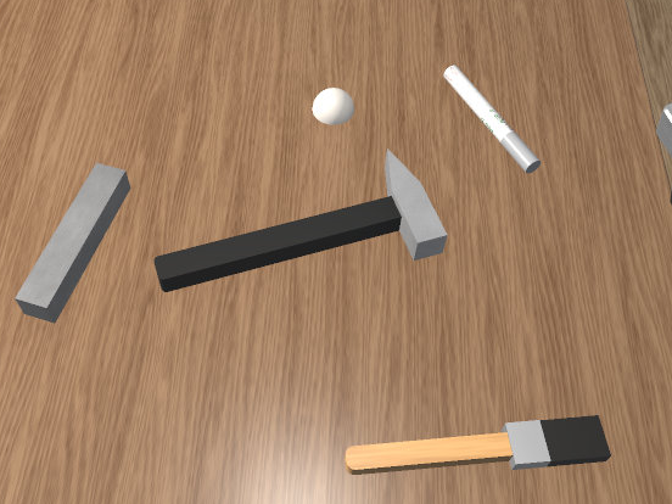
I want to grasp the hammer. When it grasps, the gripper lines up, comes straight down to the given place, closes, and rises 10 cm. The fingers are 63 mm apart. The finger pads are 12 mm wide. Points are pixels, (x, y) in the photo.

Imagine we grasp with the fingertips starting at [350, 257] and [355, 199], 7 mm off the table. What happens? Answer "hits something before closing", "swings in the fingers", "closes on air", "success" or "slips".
swings in the fingers
